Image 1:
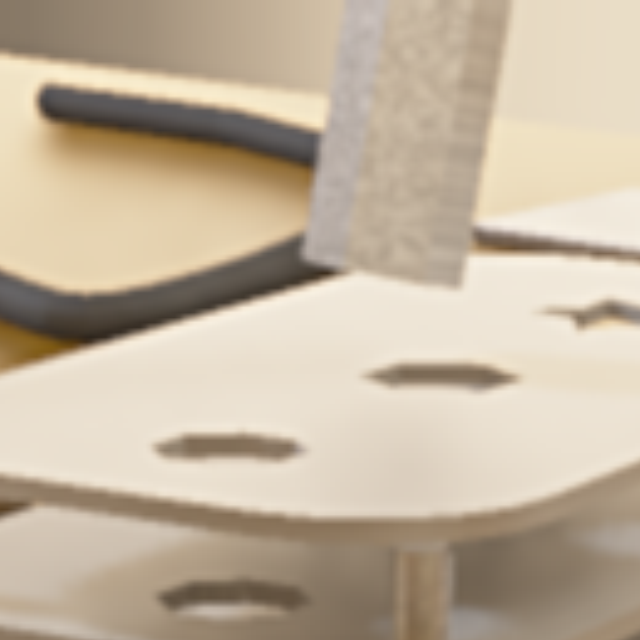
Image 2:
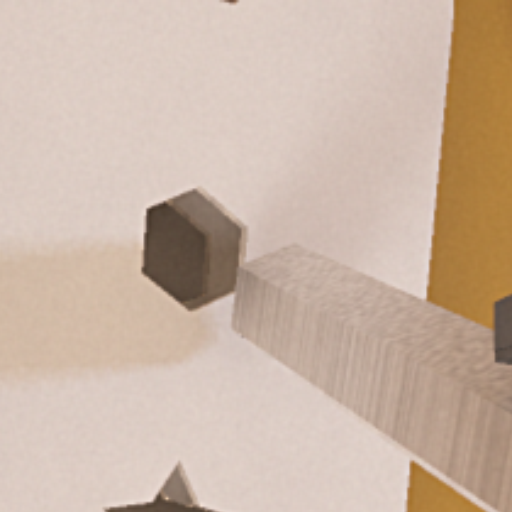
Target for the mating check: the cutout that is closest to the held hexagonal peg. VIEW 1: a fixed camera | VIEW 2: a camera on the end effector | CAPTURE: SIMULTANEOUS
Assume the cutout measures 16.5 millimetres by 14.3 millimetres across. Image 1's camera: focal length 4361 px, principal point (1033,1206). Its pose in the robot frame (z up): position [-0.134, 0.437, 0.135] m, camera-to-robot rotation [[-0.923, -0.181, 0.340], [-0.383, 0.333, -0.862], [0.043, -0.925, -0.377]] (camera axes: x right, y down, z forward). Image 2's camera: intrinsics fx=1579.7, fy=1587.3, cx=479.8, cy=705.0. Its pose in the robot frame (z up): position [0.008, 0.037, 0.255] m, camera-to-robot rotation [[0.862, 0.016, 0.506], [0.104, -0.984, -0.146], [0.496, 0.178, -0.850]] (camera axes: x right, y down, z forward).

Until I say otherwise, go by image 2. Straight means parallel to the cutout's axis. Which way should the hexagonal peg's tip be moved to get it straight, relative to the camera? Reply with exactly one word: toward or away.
toward

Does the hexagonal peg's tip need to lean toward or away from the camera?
It needs to lean toward the camera.

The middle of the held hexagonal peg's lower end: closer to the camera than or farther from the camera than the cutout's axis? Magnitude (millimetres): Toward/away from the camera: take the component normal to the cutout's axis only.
Farther, 8 mm

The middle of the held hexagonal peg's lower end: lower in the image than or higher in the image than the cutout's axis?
Lower

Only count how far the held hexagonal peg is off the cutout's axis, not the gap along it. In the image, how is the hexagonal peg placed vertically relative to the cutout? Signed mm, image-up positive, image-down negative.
-9 mm

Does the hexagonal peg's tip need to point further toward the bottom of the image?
Yes

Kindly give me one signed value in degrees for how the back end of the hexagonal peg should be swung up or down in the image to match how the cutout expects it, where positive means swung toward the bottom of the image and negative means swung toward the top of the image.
-10°
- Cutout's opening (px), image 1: (441,377)
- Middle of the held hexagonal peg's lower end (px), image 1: (382,274)
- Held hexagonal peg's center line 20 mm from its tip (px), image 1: (417,72)
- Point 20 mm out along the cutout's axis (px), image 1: (440,171)
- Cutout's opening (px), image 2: (195,249)
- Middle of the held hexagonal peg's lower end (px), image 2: (285,304)
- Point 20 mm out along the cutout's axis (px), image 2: (251,238)
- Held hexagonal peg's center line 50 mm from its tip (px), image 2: (414,378)
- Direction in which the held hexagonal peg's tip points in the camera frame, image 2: [-0.38, -0.37, 0.85]
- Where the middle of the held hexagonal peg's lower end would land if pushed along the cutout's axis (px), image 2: (262,306)
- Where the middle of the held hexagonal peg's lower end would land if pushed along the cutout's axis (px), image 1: (383,355)

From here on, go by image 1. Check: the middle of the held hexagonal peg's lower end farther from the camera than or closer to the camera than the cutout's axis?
Farther

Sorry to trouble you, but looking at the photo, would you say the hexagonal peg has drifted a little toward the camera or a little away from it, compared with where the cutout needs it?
away

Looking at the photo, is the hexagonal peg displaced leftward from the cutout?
Yes

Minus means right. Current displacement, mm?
6 mm

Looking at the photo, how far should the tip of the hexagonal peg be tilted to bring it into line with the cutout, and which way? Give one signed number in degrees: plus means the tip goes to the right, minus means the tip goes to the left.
11°

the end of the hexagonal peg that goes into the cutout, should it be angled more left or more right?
right
